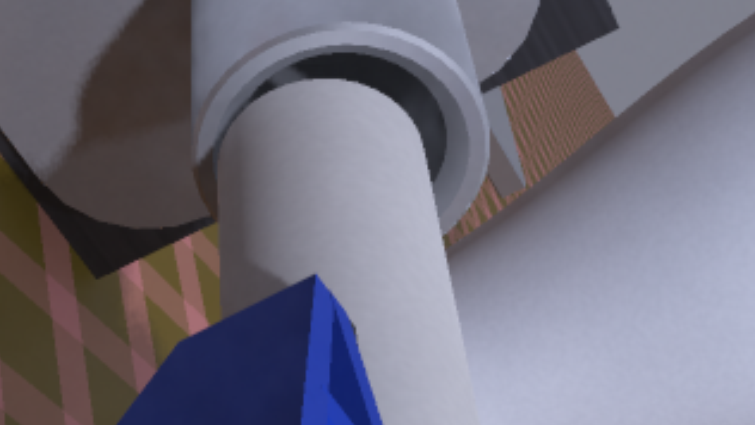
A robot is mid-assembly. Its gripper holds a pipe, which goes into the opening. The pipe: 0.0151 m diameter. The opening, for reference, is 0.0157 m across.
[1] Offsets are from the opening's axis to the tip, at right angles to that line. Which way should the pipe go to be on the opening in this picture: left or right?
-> right

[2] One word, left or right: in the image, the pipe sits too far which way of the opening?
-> left

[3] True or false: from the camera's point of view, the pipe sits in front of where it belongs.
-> False
